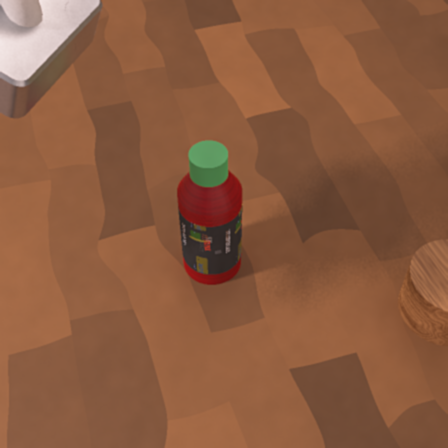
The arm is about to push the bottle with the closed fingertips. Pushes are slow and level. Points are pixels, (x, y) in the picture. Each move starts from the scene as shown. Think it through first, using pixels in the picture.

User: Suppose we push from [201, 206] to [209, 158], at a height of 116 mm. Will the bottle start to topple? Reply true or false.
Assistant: Center of mass: [210, 220]
The push is 116 mm up, and the edge of the base is 25 mm past the center of mass.
Tipping takes table friction over about 0.2, and most tables have more.
Answer: true

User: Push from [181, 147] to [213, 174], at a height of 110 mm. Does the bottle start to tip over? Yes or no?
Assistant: Center of mass: [210, 220]
The push is 110 mm up, and the edge of the base is 25 mm past the center of mass.
Tipping takes table friction over about 0.2, and most tables have more.
Answer: Yes
